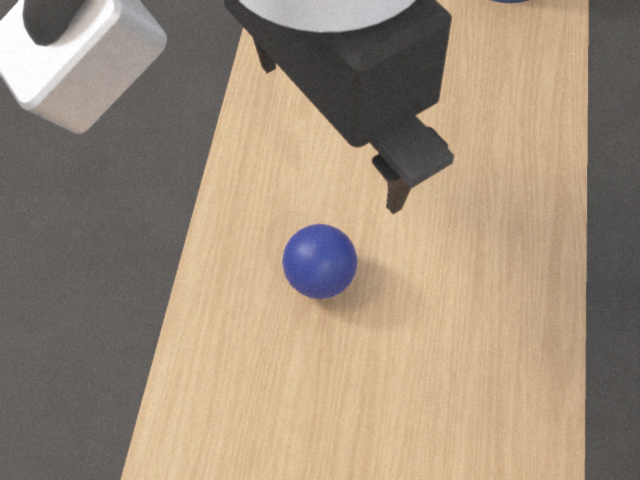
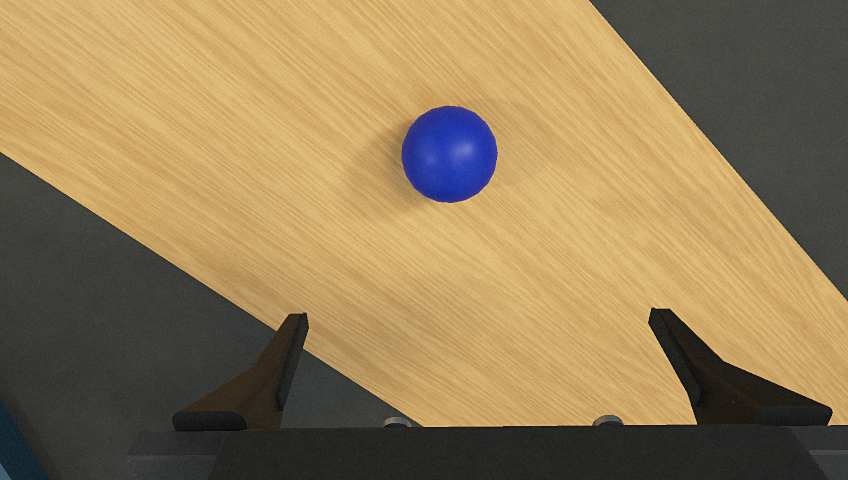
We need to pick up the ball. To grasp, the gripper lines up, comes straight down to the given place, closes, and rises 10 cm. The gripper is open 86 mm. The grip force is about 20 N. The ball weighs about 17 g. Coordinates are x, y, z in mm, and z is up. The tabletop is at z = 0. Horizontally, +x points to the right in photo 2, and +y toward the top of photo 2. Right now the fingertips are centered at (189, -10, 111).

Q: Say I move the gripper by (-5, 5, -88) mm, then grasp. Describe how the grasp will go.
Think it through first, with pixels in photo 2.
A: Open fingertips: (339, 169) and (559, 164)
Their height above the table: 22 mm
Way in: clear.
The fingers overlap it by 15 mm from their tips.
Width at the pads: 36 mm
Once gripped, the pads press on it about 15° from head-on.
Weight: about 17 g
Center of mass: (449, 155), 3 mm horizontally from the middle of where it's gripped
The pads can hold that.
Answer: It's held firmly, and lifts cleanly.
